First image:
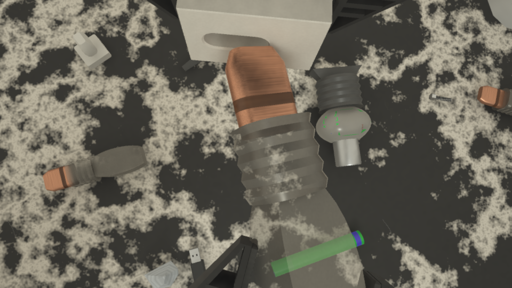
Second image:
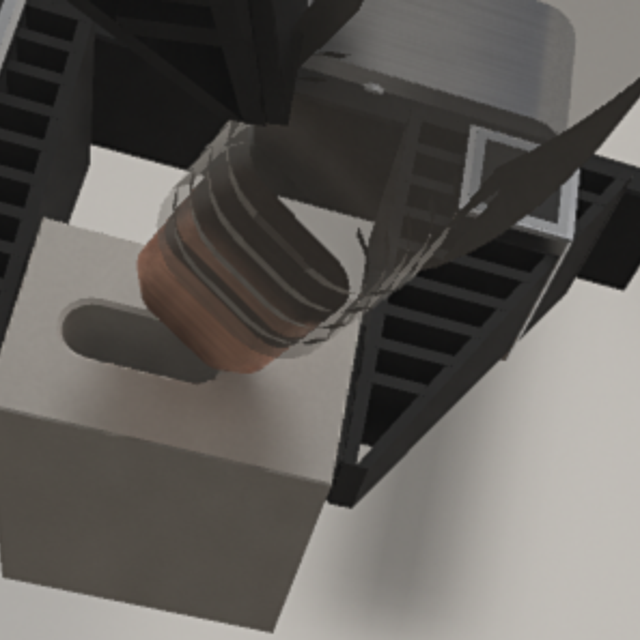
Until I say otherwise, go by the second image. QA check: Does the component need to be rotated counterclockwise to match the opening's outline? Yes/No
Yes

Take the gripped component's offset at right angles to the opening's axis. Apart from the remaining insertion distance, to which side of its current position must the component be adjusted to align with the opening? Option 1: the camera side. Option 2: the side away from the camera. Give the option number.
1

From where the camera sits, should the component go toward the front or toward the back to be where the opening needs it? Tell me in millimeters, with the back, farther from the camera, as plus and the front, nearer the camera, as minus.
-1.7 mm

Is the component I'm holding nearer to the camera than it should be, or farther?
It's farther than it should be.

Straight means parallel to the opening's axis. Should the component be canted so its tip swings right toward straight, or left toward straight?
Right

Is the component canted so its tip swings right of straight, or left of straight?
Left

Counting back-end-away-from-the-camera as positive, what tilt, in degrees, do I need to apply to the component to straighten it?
10 degrees

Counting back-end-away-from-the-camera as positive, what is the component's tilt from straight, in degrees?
-10 degrees

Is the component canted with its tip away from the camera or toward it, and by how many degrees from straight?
Tip away from the camera, 10°

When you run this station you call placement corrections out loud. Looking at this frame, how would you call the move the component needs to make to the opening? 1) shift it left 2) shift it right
1

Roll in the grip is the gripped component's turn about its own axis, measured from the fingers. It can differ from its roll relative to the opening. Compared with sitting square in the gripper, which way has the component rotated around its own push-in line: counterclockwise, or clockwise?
It has rotated clockwise, by 29 degrees.

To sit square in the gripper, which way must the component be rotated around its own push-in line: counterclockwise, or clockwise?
It must be rotated counterclockwise, by 29 degrees.

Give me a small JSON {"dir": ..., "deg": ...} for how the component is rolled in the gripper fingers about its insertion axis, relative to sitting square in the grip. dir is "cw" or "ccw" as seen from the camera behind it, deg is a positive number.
{"dir": "cw", "deg": 29}
